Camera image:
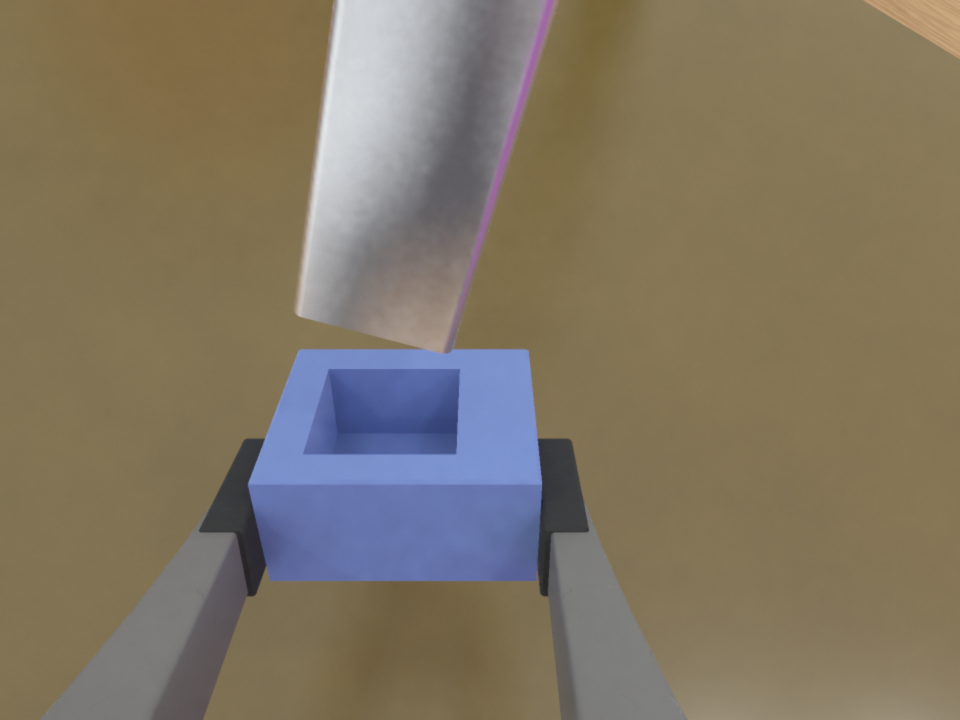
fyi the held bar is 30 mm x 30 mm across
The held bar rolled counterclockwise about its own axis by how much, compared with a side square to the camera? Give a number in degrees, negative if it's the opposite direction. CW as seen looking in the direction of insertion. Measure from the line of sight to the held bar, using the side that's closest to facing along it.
-3
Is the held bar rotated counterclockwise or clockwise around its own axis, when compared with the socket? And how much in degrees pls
4 degrees clockwise
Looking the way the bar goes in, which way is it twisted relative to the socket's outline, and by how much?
Clockwise, 4°
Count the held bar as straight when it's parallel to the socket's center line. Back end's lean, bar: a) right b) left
a
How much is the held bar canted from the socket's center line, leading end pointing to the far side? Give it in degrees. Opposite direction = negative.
+7
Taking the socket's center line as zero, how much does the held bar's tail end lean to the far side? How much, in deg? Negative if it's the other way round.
-7
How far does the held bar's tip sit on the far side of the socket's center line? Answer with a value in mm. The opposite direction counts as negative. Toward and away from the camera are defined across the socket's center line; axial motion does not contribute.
-3.7
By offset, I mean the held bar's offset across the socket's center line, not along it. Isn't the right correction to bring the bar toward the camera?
No
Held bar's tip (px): (386, 291)
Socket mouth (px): (387, 408)
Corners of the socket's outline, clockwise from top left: (328, 368), (459, 368), (456, 454), (302, 454)
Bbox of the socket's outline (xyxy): [302, 368, 459, 454]
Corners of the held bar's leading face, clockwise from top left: (330, 235), (467, 272), (451, 356), (289, 314)
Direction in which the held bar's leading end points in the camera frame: [-0.26, 0.76, 0.60]
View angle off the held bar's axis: 56 degrees
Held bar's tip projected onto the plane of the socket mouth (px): (396, 417)
